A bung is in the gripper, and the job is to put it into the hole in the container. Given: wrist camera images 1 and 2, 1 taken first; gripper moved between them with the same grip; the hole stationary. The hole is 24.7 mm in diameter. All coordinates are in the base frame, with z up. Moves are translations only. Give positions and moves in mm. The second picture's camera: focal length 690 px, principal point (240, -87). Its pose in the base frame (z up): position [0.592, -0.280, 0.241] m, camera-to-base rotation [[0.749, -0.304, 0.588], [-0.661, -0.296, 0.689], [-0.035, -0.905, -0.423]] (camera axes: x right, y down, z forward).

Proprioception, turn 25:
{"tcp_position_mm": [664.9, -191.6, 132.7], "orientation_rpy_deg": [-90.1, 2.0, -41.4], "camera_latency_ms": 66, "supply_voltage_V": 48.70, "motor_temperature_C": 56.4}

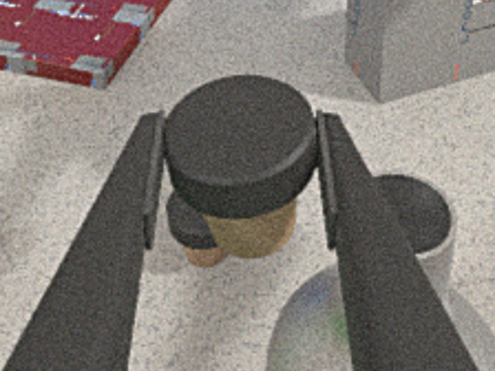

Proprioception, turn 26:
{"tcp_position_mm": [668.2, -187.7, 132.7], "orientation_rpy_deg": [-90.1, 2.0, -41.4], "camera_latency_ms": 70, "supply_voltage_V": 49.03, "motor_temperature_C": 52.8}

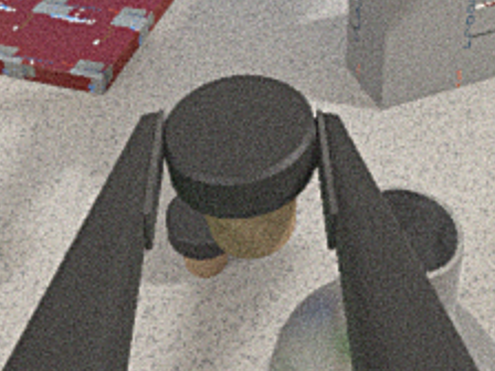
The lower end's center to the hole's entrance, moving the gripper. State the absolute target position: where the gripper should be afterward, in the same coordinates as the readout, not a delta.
[698.1, -209.5, 125.0]

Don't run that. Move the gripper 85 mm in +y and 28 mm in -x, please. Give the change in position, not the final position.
[-28.0, 85.0, 0.0]
